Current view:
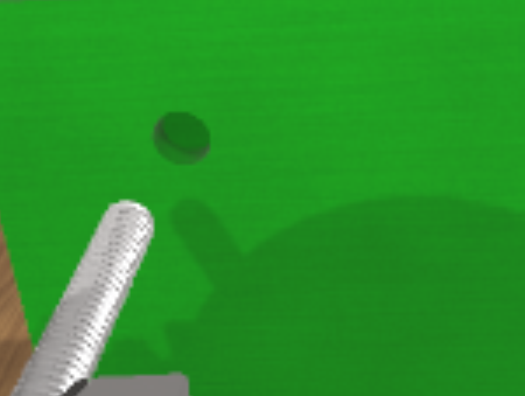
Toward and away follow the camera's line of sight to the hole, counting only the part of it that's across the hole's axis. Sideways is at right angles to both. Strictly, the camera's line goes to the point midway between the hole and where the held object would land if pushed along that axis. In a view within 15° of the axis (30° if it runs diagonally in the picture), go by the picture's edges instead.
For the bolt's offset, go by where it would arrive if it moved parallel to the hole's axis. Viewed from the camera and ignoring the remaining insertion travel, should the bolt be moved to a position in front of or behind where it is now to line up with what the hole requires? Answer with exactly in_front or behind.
in_front
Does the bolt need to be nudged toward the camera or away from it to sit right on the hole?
Toward it
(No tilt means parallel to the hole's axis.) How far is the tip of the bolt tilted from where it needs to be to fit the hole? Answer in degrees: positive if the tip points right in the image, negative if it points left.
-2°
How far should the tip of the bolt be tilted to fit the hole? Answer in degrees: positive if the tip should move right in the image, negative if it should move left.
+2°
